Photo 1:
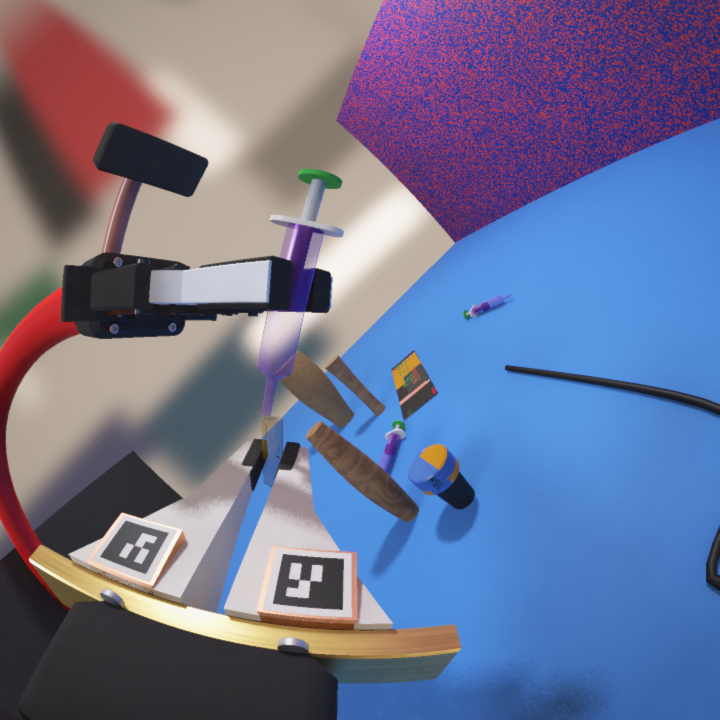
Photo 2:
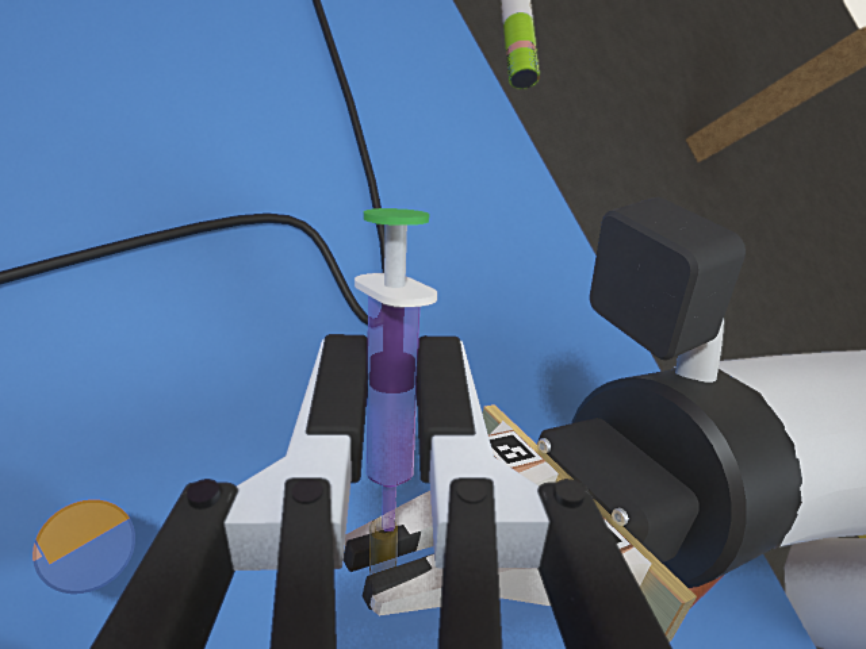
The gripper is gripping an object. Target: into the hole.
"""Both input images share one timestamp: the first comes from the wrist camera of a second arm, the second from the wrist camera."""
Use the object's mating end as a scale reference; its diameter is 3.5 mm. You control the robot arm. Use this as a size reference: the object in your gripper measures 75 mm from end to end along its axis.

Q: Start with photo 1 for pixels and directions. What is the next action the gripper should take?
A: Tilt the object's rear end 9° left and 9° farther from the camera, pivoting on its tip. Shift the object 2 mm right. Then push it straight in.
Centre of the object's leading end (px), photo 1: [266, 414]
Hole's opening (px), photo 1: [272, 418]
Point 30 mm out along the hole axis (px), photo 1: [274, 325]
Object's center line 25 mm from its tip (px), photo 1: [280, 339]
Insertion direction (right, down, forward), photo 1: [-0.06, 0.99, 0.12]
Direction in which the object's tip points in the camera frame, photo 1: [-0.25, 0.95, 0.21]
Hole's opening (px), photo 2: [383, 526]
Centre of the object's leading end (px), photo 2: [388, 527]
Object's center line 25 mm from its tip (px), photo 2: [390, 436]
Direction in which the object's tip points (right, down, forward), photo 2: [-0.04, 0.95, 0.31]
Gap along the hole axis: 1 mm
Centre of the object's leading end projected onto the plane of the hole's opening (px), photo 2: [388, 531]
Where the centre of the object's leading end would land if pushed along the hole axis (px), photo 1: [266, 418]
